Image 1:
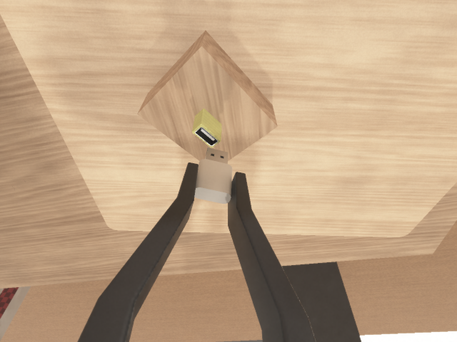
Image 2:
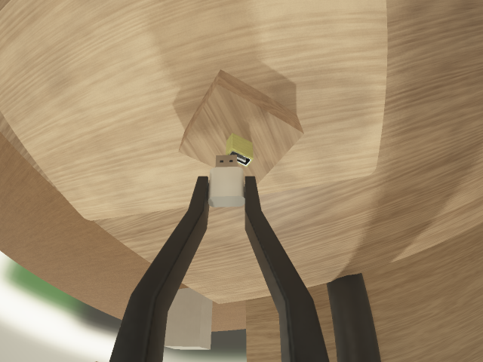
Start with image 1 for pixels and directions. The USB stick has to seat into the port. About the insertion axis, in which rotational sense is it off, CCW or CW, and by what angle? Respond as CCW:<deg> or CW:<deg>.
CCW:32
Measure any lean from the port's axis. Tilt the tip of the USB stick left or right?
Left
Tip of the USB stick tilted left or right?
Right
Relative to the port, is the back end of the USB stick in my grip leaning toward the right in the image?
No
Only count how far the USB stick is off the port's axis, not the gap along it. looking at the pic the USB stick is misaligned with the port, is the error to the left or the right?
to the right
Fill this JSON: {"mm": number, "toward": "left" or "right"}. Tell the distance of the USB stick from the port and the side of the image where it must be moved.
{"mm": 6.6, "toward": "left"}
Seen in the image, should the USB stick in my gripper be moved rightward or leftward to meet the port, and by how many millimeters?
Leftward, 6.6 mm
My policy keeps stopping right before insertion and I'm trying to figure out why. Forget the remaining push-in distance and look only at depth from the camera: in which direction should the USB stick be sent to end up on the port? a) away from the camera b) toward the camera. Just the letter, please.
b
